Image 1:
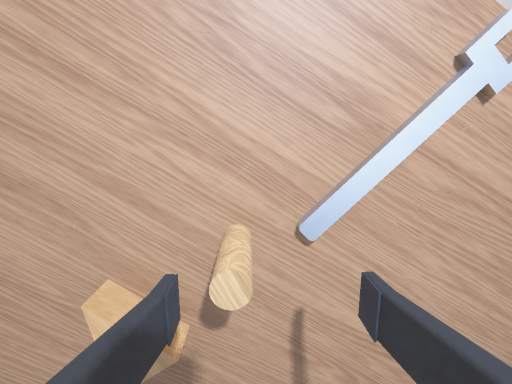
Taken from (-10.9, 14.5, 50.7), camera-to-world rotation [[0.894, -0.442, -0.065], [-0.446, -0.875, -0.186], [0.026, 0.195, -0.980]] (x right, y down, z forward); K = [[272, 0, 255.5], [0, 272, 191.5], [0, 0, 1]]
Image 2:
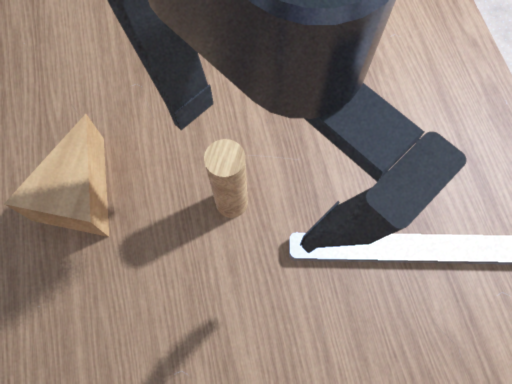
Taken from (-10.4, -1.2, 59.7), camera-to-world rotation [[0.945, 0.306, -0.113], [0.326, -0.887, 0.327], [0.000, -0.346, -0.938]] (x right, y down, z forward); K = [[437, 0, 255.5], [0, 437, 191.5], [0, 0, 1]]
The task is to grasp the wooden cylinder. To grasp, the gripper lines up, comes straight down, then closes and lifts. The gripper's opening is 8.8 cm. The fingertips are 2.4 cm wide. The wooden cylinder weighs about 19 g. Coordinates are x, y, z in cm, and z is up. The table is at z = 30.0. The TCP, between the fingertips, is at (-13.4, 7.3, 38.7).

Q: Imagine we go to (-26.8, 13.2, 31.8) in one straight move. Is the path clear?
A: No
